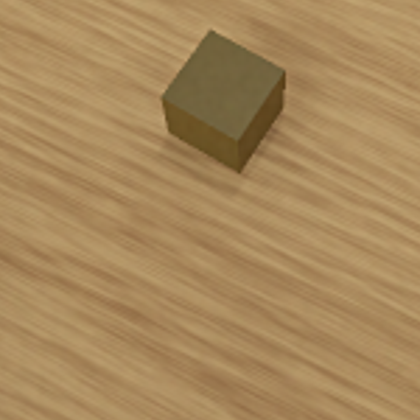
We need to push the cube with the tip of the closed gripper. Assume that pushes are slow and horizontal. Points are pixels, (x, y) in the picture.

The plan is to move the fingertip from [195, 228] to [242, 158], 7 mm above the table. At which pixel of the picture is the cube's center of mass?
[225, 102]

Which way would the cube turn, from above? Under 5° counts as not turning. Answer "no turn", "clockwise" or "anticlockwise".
anticlockwise
